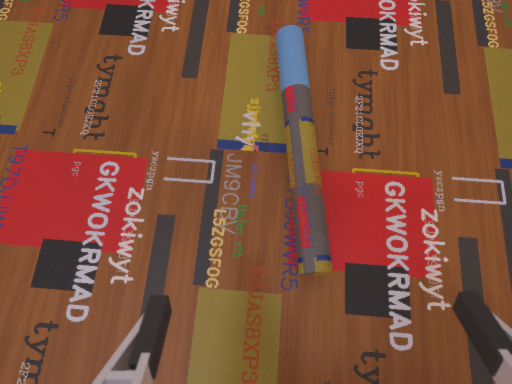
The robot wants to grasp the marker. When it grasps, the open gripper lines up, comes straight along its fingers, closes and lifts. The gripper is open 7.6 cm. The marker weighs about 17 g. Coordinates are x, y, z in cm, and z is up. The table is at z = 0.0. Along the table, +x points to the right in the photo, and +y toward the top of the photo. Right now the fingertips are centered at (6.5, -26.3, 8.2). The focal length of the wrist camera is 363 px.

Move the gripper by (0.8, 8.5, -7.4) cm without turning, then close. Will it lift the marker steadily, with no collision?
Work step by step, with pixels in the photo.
Open fingertips: (229, 140) and (371, 138)
Their height above the table: 0.8 cm
Way in: clear.
The fingers overlap it by 1.5 cm from their tips.
Width at the pads: 1.5 cm
Once gripped, the pads press on it head-on.
Weight: about 17 g
Center of mass: (301, 140)
The pads can hold that.
Answer: Yes
